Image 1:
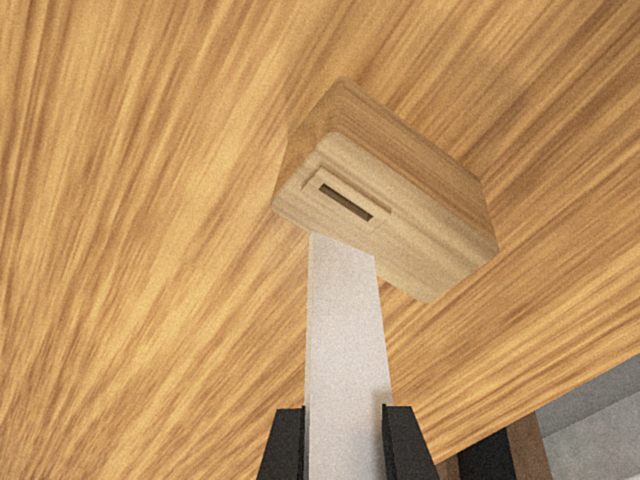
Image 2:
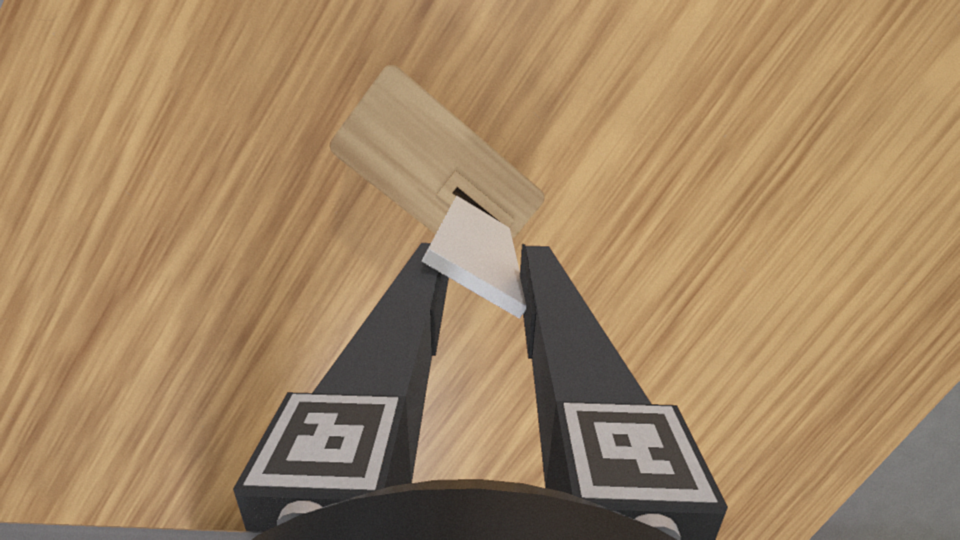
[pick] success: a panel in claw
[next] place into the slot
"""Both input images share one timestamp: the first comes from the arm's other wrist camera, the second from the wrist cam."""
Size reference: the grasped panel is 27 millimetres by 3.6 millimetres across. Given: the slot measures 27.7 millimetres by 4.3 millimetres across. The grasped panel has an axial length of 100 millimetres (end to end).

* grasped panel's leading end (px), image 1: (341, 246)
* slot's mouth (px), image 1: (346, 203)
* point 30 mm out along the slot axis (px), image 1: (342, 247)
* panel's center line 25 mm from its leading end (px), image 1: (344, 291)
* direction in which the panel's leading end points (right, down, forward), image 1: [0.00, -0.62, 0.78]
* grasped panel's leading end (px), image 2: (481, 215)
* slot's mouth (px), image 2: (476, 207)
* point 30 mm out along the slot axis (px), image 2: (480, 215)
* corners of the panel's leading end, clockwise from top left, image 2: (456, 195), (509, 227), (505, 234), (452, 203)
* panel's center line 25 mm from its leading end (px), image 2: (480, 226)
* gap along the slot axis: 29.2 mm
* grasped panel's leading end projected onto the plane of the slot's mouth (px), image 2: (476, 207)
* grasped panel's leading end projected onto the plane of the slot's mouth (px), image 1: (345, 202)
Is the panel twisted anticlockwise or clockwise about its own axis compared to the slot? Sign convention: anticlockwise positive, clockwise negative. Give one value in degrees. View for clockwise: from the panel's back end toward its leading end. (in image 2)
8
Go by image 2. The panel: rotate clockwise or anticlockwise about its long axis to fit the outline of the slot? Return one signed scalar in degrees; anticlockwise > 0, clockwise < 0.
-8
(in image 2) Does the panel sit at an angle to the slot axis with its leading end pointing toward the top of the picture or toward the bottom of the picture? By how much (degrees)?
up, 2 degrees
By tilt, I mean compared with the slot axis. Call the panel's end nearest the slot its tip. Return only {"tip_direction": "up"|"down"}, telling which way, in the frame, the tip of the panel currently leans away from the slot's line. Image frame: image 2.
{"tip_direction": "up"}
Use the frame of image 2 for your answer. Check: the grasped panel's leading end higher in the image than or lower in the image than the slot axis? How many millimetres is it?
lower, 0.1 mm
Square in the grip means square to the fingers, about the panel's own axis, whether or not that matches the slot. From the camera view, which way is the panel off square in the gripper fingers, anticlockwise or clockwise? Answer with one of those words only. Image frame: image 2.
clockwise
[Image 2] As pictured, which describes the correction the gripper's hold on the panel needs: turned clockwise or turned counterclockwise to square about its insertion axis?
It needs to be turned counterclockwise.
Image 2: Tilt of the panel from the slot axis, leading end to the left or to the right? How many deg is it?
right, 5 degrees
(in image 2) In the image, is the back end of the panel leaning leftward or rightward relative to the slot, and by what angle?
Leftward, 5°
